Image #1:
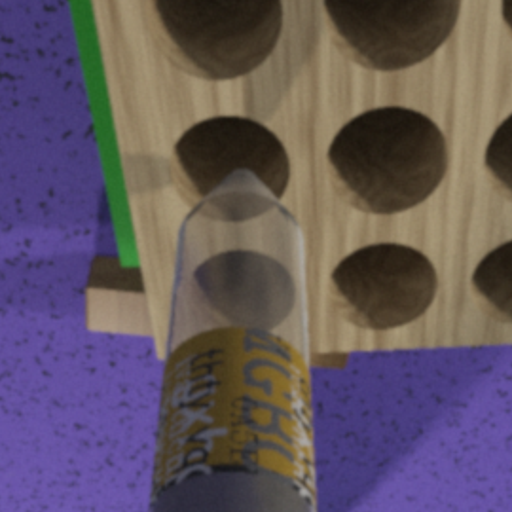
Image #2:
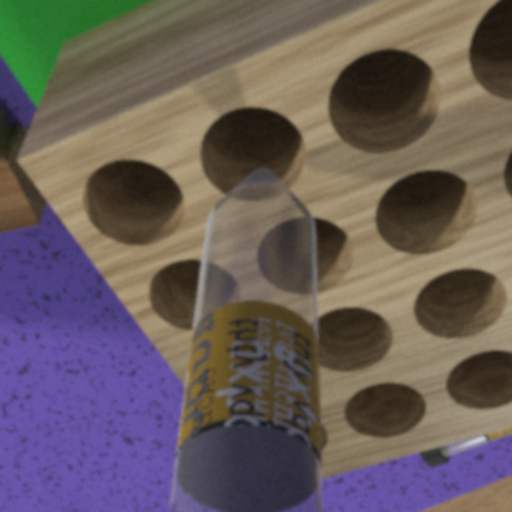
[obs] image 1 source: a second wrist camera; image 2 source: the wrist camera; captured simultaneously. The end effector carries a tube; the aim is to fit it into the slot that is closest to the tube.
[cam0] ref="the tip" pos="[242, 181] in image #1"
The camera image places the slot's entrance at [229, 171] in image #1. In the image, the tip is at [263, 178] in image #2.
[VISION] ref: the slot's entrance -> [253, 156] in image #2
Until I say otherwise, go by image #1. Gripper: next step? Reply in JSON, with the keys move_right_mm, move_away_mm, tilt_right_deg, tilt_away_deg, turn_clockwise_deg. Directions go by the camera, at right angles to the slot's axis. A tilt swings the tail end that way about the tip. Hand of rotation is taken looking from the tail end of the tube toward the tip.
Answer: {"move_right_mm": -2.7, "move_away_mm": 1.9, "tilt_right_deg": 0, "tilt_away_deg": -2, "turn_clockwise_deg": 0}
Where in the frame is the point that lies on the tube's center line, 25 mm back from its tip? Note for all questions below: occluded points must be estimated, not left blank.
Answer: [239, 256]
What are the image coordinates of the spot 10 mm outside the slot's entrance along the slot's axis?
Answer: [228, 197]
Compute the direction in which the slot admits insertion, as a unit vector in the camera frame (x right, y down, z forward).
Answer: [0.00, -0.70, 0.72]
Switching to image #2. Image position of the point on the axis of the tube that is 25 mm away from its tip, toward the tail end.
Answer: [260, 242]
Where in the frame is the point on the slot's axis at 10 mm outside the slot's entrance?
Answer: [252, 178]
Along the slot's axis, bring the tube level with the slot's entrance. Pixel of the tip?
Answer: [263, 163]
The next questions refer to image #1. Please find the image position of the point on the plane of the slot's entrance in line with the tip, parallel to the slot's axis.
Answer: [242, 164]
